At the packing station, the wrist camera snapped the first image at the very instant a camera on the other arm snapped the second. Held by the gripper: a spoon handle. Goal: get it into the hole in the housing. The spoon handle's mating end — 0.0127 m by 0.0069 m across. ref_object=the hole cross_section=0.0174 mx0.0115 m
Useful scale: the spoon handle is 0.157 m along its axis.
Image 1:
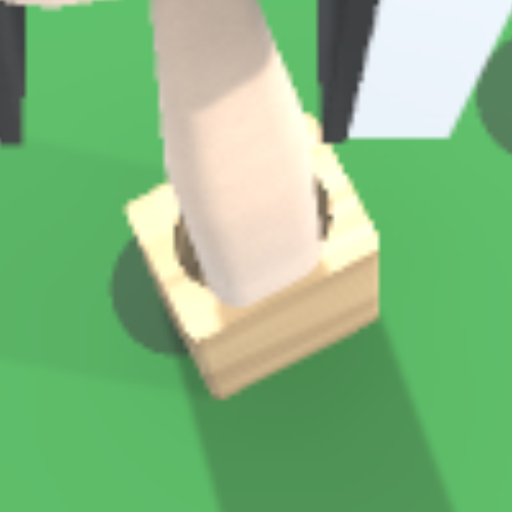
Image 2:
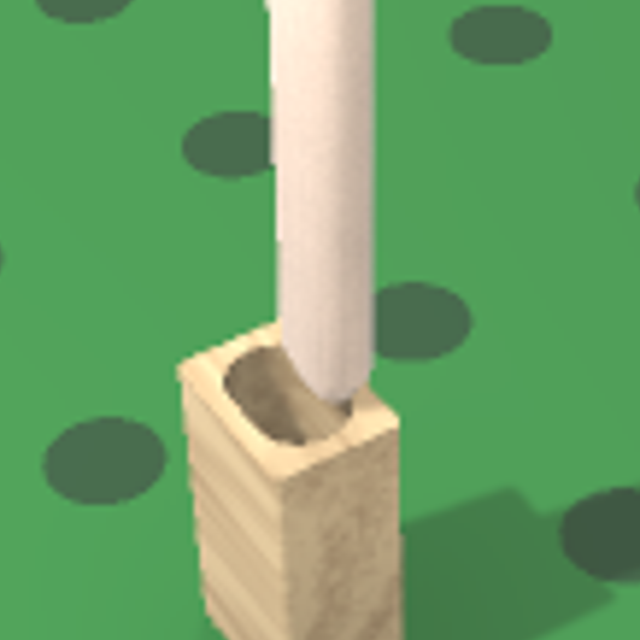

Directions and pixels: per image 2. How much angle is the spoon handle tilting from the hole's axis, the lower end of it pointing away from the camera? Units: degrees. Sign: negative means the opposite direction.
0

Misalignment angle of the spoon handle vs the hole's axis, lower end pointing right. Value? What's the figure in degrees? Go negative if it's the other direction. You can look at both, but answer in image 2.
-1

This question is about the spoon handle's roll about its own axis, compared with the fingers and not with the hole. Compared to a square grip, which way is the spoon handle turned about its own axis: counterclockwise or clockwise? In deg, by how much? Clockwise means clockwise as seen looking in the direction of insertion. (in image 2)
counterclockwise, 27°

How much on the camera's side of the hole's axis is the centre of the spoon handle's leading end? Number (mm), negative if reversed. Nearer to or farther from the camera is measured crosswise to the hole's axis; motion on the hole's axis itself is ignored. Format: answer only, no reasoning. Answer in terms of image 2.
-1.5

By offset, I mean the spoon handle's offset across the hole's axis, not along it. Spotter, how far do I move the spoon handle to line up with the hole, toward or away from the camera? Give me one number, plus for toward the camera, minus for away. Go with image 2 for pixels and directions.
+1.5 mm

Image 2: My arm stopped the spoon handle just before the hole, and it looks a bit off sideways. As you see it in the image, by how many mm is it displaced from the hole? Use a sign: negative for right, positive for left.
-4.5 mm

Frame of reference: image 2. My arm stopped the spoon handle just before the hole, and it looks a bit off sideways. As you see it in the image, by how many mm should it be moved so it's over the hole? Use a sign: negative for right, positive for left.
+4.5 mm
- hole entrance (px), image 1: (252, 226)
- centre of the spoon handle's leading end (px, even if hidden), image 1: (265, 267)
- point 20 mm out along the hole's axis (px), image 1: (243, 183)
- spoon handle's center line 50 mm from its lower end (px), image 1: (241, 167)
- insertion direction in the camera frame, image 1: [0.08, 0.23, 0.97]
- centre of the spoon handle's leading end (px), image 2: (326, 381)
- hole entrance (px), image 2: (287, 393)
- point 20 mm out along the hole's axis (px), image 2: (278, 257)
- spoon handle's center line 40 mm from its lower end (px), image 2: (320, 90)
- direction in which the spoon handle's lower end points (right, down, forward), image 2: [0.04, 0.68, 0.73]
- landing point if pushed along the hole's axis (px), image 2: (326, 382)
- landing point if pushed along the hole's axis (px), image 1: (265, 268)

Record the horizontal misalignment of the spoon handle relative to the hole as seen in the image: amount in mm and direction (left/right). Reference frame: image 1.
1.3 mm right

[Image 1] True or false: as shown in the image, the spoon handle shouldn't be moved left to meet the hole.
False

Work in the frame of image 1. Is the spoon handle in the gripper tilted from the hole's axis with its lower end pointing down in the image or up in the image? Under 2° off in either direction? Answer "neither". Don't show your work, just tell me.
neither
